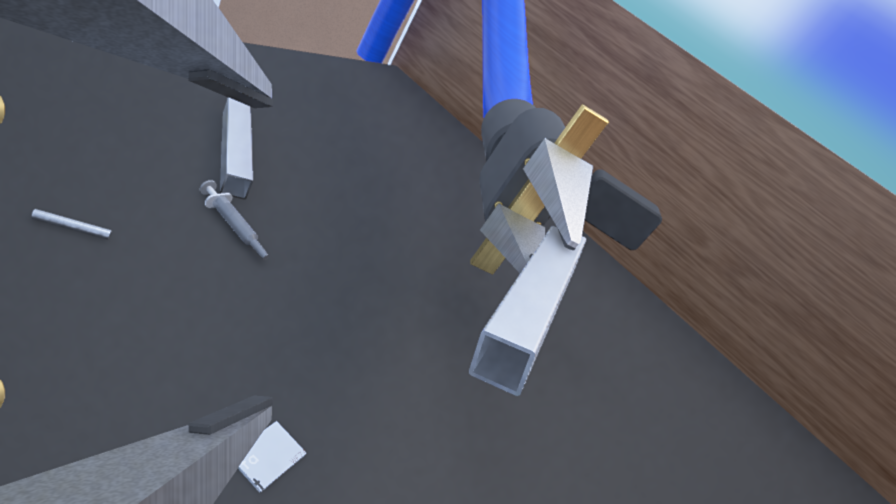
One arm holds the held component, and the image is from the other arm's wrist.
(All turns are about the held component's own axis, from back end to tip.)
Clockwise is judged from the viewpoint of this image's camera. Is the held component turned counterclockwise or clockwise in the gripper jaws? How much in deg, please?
counterclockwise, 18°
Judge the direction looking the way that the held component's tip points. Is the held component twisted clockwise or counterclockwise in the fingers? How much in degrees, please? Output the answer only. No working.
clockwise, 18°
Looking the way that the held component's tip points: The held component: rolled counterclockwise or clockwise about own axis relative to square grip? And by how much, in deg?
clockwise, 18°
